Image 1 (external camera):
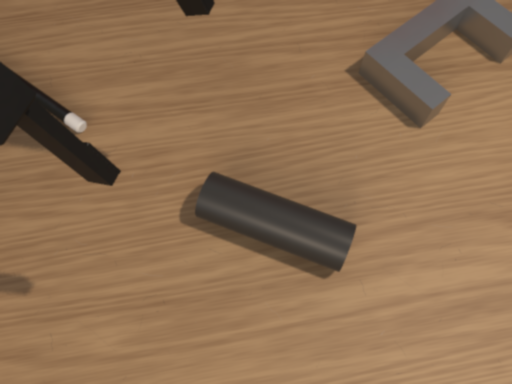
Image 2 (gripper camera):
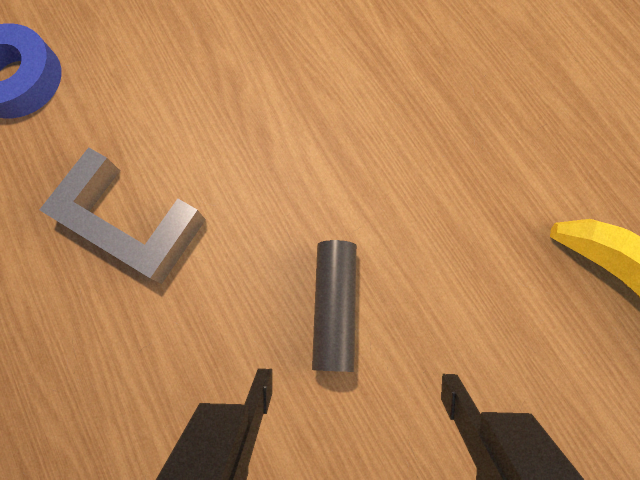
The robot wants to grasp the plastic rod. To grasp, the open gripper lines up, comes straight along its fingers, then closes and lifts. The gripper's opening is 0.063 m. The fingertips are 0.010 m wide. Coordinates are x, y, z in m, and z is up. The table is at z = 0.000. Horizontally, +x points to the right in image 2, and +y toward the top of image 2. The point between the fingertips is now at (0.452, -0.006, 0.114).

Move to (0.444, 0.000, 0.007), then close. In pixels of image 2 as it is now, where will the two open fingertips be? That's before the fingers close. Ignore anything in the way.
(281, 365) and (386, 368)

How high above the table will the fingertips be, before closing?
0.007 m

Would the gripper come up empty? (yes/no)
no

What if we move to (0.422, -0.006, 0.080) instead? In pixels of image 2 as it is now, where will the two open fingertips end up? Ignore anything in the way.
(214, 378) and (355, 383)
